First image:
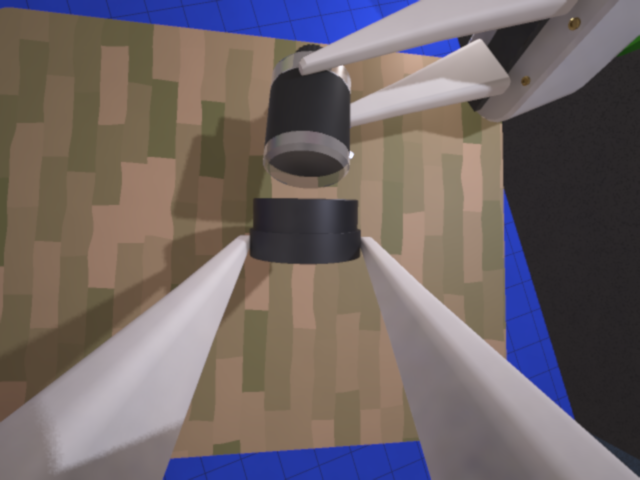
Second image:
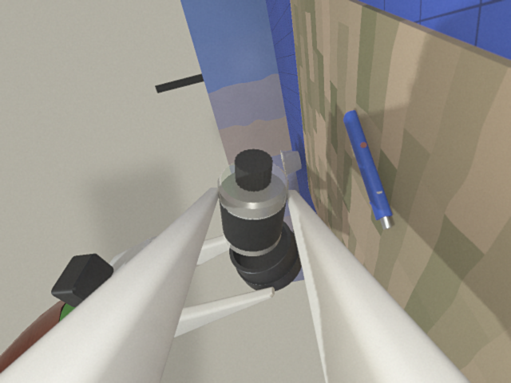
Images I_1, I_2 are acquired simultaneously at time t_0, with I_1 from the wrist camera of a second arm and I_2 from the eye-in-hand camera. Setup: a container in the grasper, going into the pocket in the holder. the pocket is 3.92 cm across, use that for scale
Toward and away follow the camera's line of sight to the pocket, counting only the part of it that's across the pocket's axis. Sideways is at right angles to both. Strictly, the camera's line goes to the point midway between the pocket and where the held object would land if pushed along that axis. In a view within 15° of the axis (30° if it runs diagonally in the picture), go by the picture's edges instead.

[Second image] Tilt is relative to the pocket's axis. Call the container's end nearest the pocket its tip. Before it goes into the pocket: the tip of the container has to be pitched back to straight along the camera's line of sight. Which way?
Toward the lens
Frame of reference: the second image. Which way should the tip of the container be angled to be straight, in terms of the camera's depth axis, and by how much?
Toward the camera, 13.5°
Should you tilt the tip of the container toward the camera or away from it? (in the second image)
toward
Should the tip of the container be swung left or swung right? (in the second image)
It should be swung right.
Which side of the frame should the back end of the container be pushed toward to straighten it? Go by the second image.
Left
